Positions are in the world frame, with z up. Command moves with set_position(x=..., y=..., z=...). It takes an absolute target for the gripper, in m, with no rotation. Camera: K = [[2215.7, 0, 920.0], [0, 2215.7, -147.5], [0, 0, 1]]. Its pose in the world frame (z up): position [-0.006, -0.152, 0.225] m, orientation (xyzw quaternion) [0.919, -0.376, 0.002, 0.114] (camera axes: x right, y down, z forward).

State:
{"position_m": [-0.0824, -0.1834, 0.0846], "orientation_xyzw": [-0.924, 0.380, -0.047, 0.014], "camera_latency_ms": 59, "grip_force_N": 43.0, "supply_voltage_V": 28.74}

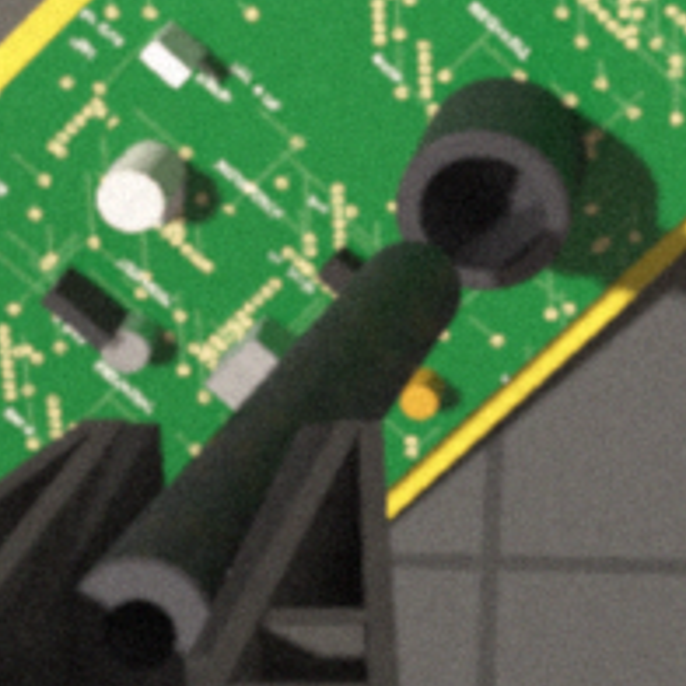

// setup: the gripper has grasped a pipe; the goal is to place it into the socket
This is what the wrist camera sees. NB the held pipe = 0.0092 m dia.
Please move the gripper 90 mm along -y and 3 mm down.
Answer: set_position(x=-0.0824, y=-0.2734, z=0.0816)
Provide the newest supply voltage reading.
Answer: 28.74 V
